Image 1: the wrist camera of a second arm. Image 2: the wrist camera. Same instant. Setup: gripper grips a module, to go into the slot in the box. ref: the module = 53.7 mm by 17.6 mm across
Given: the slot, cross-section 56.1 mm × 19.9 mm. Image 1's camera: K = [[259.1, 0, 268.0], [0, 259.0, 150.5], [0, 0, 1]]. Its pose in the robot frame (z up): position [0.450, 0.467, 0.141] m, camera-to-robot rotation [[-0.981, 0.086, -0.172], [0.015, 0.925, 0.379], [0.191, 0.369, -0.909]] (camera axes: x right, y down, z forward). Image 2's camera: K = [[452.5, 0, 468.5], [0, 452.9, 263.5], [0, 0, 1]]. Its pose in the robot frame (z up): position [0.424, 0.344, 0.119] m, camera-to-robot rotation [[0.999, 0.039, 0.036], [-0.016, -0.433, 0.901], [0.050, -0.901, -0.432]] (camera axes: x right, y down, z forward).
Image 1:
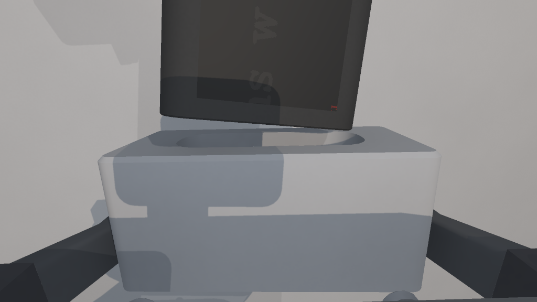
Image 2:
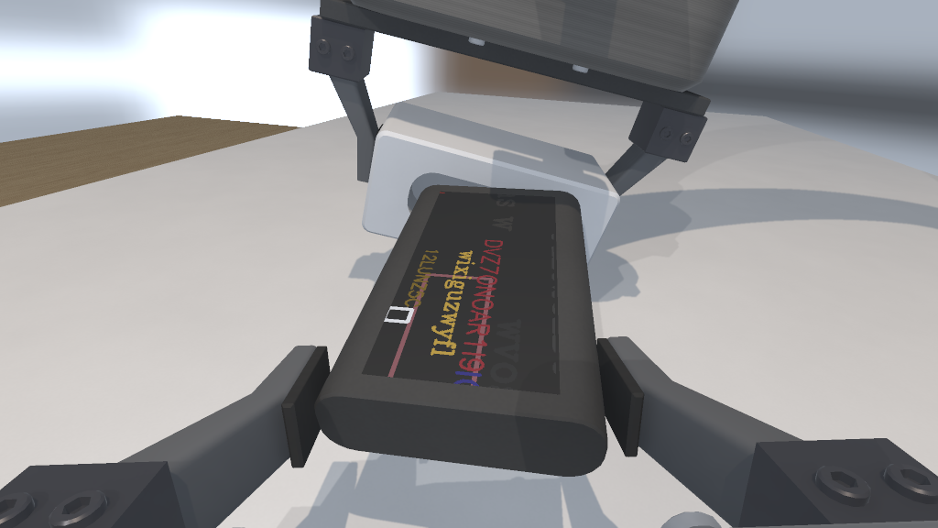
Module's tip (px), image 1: [261, 121]
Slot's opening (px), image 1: [269, 138]
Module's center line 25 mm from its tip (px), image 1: [270, 28]
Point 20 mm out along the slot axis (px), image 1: [268, 70]
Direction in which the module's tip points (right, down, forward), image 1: [-0.10, 0.98, 0.18]
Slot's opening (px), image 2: [487, 213]
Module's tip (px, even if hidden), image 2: [497, 211]
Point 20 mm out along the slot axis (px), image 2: [489, 242]
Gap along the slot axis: 6 mm
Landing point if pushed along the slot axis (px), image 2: [496, 203]
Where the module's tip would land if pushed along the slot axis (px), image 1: [262, 142]
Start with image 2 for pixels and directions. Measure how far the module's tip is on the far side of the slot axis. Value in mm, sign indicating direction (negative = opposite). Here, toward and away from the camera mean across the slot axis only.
-4
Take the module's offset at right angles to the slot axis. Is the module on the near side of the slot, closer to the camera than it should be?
Yes
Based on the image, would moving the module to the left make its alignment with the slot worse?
No
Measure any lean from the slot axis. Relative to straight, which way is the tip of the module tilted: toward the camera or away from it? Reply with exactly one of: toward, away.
toward
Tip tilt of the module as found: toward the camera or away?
As found, the tip is tilted 2° toward the camera.
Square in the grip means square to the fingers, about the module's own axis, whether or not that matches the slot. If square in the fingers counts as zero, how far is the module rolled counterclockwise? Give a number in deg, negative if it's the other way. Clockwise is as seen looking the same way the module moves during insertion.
0
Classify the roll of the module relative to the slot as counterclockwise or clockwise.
Counterclockwise
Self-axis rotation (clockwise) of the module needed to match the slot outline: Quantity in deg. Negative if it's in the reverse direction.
16
